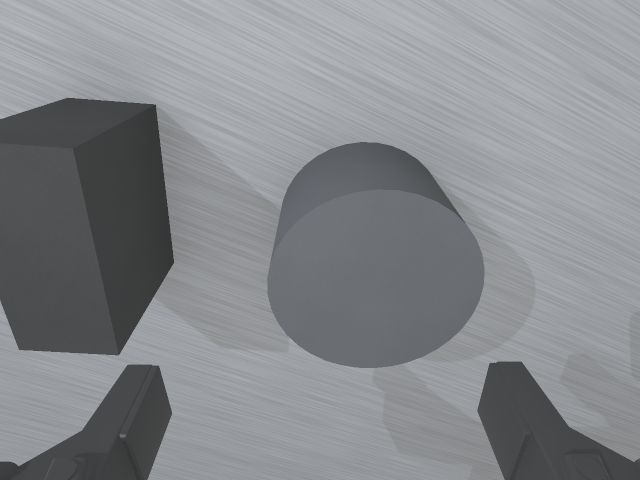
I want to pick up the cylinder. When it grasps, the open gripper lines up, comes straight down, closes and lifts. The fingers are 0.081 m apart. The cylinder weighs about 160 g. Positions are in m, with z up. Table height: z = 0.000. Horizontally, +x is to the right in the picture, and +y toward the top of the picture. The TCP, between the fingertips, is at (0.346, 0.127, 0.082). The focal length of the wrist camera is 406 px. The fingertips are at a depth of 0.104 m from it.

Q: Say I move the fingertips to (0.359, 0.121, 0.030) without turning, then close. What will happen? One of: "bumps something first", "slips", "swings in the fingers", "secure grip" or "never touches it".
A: secure grip

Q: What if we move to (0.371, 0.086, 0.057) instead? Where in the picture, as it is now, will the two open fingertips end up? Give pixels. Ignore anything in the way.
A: (279, 413) and (504, 411)

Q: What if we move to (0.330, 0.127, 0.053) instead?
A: (146, 317) and (398, 315)
